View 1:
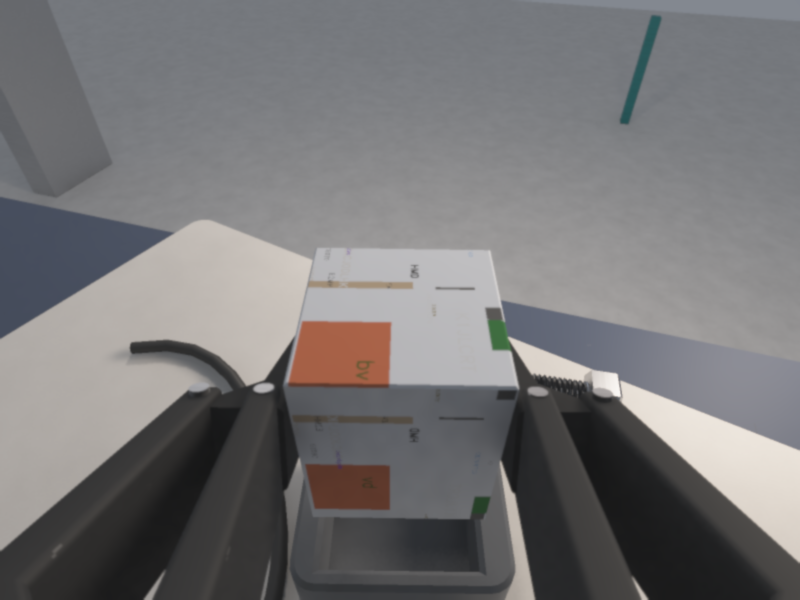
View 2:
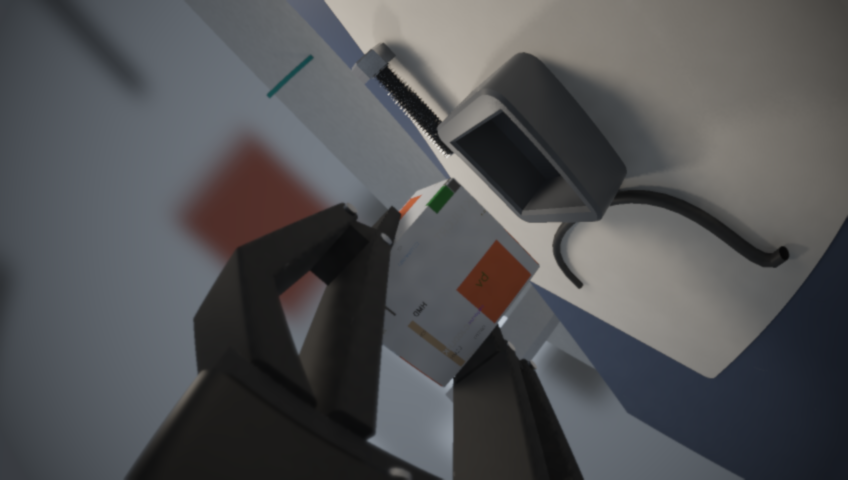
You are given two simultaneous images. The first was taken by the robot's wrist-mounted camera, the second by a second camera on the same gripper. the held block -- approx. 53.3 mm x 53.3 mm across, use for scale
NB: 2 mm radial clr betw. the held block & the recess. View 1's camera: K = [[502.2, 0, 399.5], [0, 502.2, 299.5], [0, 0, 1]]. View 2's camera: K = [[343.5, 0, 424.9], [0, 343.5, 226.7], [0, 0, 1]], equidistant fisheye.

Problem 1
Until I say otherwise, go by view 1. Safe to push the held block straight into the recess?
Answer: Yes. It's lined up and straight, so slide it straight in.
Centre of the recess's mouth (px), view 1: x=399, y=491
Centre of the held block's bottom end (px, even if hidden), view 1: x=399, y=443
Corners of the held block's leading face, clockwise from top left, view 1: x=333, y=384, x=467, y=386, x=482, y=518, x=315, y=515
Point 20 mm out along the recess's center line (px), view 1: x=400, y=464
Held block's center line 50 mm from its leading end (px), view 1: x=401, y=345
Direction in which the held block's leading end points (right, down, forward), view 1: [-0.01, 0.75, 0.66]
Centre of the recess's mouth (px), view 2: x=513, y=172
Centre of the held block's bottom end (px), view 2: x=473, y=223
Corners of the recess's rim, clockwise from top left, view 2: x=452, y=144, x=501, y=113, x=585, y=209, x=520, y=213
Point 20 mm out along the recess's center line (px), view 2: x=490, y=201
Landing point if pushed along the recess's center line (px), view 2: x=514, y=172
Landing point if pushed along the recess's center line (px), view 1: x=399, y=491
